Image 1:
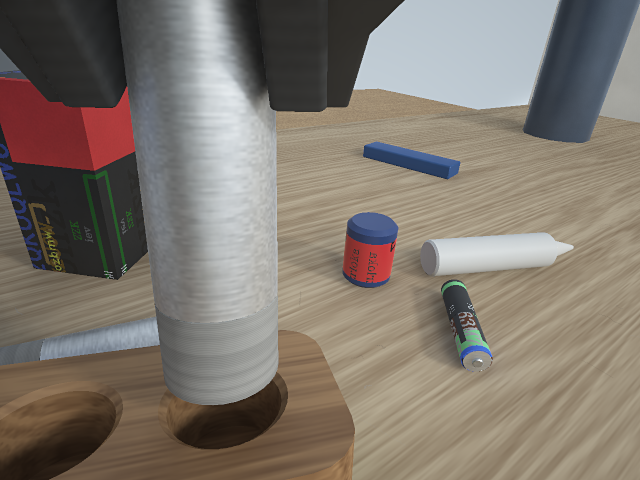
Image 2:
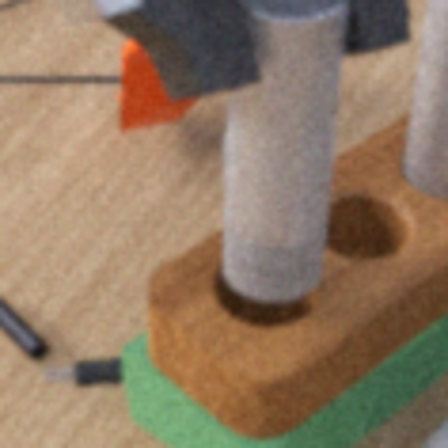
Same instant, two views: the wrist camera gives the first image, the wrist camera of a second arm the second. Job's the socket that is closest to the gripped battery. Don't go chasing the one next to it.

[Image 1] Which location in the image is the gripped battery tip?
(223, 366)
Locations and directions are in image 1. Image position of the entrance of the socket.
(225, 397)
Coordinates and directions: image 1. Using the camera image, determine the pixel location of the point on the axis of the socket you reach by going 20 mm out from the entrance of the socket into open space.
(218, 306)
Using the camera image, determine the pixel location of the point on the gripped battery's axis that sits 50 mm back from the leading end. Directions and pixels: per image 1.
(204, 85)
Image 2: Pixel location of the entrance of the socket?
(268, 286)
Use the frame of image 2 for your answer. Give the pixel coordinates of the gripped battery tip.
(272, 268)
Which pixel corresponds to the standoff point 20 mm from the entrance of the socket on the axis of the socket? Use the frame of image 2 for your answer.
(273, 218)
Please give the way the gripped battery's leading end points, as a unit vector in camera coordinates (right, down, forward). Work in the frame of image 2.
[-0.02, 0.68, 0.73]
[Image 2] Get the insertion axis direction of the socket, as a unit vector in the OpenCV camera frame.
[-0.03, 0.68, 0.73]
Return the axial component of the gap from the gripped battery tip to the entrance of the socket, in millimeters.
6.4 mm
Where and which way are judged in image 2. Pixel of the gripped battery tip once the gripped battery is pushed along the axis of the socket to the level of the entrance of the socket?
(271, 289)
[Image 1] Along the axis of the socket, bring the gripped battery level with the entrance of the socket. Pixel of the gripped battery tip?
(225, 394)
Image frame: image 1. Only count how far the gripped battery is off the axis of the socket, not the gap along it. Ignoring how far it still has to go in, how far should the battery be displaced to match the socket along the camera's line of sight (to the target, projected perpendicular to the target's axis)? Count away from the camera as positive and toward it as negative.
-1.0 mm
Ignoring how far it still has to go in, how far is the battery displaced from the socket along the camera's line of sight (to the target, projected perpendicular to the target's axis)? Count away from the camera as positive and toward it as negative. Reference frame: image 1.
+1.0 mm
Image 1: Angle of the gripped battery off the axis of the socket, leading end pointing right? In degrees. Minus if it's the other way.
0
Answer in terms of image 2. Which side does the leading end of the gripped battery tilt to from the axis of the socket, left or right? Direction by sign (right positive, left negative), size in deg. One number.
1
